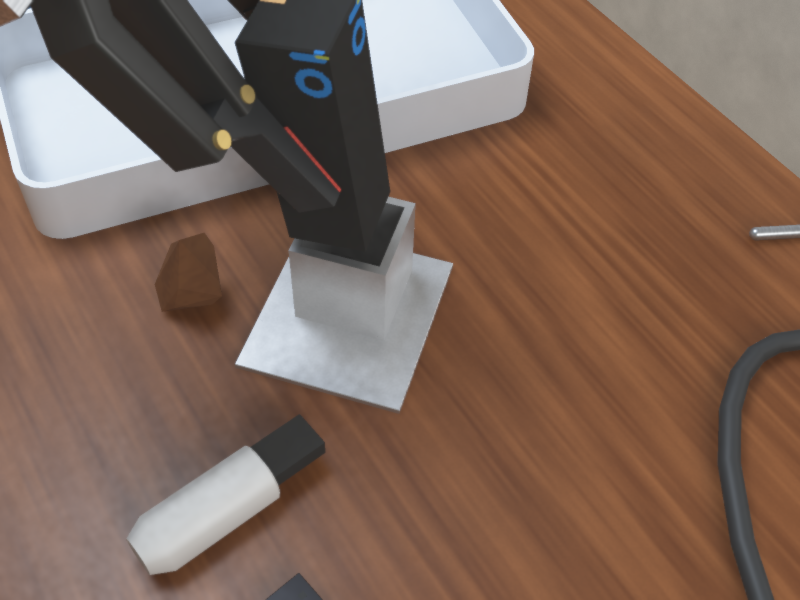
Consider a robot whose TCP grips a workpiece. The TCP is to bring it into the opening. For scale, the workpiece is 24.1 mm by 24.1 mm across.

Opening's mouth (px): (353, 226)
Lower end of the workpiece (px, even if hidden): (340, 215)
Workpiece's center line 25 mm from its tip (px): (328, 157)
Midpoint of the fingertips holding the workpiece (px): (338, 159)
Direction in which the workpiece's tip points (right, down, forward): [0.09, 0.59, 0.80]
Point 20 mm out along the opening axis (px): (352, 180)
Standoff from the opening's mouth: 0.0037 m
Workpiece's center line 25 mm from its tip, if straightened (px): (338, 155)
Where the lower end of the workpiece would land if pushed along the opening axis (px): (341, 223)
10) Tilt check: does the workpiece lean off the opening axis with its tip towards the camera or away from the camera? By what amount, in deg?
1° away
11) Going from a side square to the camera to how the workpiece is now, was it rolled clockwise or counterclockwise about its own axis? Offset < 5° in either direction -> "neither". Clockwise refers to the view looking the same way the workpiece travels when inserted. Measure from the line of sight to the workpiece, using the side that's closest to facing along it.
Clockwise
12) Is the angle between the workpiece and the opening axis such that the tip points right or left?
Right
